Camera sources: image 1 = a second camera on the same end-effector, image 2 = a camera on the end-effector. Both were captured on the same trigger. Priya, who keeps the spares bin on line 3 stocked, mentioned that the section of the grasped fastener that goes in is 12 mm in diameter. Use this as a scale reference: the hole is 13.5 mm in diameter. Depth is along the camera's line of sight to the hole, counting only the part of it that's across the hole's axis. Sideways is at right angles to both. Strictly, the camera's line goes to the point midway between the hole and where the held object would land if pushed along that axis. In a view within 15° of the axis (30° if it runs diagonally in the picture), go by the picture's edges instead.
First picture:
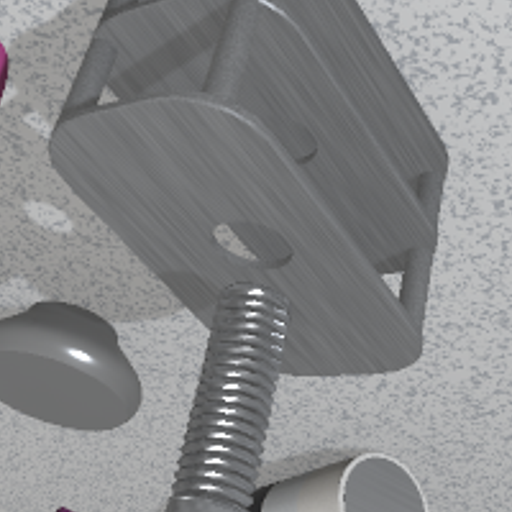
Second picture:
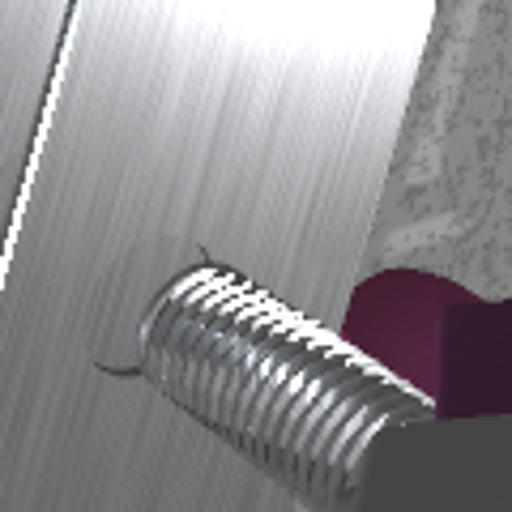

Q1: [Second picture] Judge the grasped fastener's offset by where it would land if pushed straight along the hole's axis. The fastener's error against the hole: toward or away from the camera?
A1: Toward
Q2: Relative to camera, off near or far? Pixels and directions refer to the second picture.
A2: Near
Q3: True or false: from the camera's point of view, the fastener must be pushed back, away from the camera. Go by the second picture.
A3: True
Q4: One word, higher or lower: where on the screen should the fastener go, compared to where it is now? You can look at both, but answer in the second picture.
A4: lower
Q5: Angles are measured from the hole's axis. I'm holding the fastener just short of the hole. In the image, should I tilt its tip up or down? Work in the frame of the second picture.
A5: Up
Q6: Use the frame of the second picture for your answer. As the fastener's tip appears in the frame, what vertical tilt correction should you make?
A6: Tip tilted up
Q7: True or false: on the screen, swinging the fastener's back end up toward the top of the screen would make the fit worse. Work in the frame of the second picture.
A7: True
